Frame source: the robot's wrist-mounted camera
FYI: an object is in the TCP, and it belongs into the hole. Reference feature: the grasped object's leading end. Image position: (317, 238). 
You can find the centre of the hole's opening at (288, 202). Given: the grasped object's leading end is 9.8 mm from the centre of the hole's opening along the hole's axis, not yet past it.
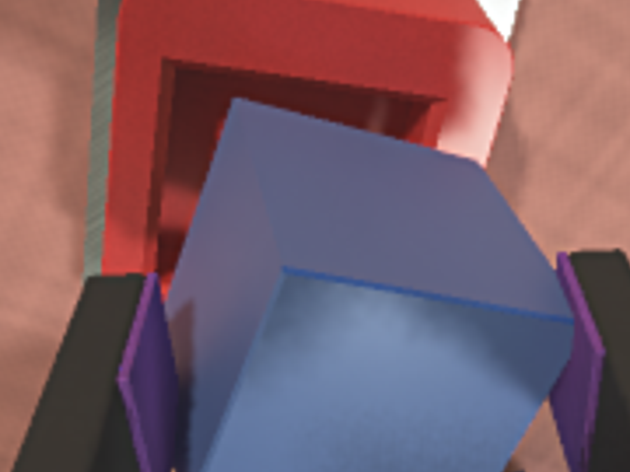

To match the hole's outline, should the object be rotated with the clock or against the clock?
against

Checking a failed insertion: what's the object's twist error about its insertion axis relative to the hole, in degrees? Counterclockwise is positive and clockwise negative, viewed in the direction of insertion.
-10°

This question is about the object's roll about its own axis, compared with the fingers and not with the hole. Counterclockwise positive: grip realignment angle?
+24°

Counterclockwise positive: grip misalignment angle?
-24°

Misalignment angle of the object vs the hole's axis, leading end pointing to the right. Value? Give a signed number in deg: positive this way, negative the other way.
-6

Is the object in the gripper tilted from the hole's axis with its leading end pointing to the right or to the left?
Left

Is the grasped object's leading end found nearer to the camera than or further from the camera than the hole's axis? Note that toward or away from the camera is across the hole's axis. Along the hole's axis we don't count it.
Further

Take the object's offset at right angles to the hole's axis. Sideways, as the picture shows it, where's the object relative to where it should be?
Too far right

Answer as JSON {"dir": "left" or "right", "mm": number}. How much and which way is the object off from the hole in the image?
{"dir": "right", "mm": 3.6}

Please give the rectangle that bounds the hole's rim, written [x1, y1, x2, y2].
[152, 72, 434, 308]

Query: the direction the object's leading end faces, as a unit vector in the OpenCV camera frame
[-0.27, -0.54, 0.79]

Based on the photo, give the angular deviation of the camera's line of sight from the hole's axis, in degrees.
31°

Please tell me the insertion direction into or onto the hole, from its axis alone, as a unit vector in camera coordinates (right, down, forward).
[-0.17, -0.54, 0.82]

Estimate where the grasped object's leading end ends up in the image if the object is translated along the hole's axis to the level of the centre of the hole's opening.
(312, 205)

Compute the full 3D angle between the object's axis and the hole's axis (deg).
6°
